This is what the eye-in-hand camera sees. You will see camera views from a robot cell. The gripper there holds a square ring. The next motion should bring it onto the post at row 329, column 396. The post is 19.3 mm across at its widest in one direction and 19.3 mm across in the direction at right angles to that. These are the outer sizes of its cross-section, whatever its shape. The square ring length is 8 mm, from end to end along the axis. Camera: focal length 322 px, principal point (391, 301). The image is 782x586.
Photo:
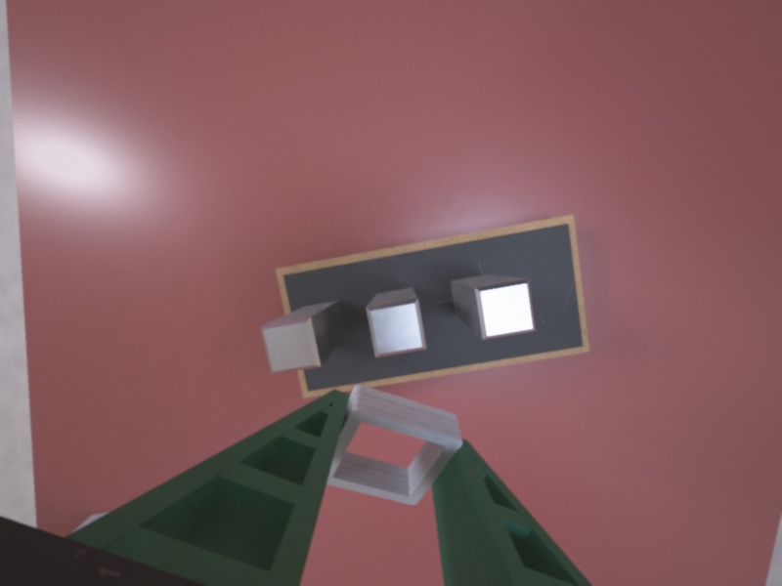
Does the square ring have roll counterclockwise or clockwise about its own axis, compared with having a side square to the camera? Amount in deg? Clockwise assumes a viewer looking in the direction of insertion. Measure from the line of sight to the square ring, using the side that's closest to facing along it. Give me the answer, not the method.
Clockwise, 22 deg
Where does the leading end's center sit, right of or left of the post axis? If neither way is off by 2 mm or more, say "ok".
ok
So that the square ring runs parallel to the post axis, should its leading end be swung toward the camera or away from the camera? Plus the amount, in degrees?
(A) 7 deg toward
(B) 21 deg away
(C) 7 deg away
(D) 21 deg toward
B
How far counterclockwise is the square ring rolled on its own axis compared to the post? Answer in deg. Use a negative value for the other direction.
-33
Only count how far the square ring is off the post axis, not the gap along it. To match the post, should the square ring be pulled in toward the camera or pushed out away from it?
Pulled in
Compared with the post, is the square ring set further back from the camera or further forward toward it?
Further back
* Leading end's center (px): (387, 434)
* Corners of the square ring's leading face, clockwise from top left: (356, 382), (458, 414), (413, 477), (322, 453)
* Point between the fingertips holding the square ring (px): (391, 438)
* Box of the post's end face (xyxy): [370, 303, 422, 354]
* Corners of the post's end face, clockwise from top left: (370, 311), (414, 303), (422, 346), (378, 354)
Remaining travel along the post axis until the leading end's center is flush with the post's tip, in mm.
Unclear from nearly end-on: roughly 28 to 40 mm. A side view would help.
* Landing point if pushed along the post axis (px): (391, 381)
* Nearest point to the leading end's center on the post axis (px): (394, 358)
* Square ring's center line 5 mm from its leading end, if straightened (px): (386, 445)
